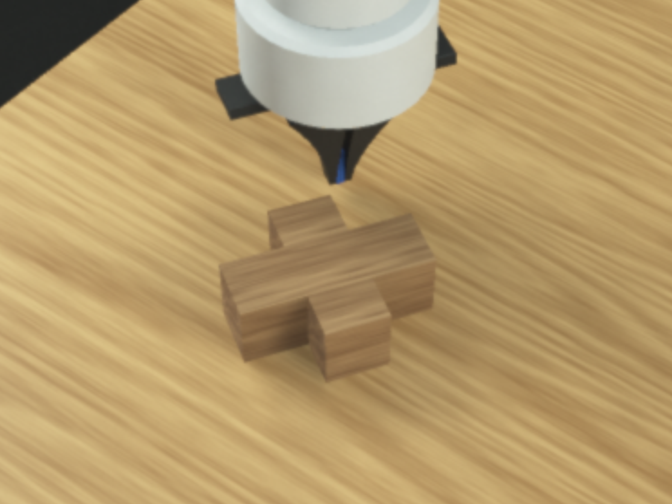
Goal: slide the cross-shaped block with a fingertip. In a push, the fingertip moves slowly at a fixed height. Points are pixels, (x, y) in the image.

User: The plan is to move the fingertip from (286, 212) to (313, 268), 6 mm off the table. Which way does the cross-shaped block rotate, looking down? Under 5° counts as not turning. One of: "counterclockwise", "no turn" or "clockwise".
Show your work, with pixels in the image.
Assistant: In the image, it goes mostly down.
The center of mass is at (328, 287). Projected to the push's height, it's at (328, 300).
The push's line passes through the center of mass.
Pushing down, through the center of mass, slides it with almost no turn.
Answer: no turn
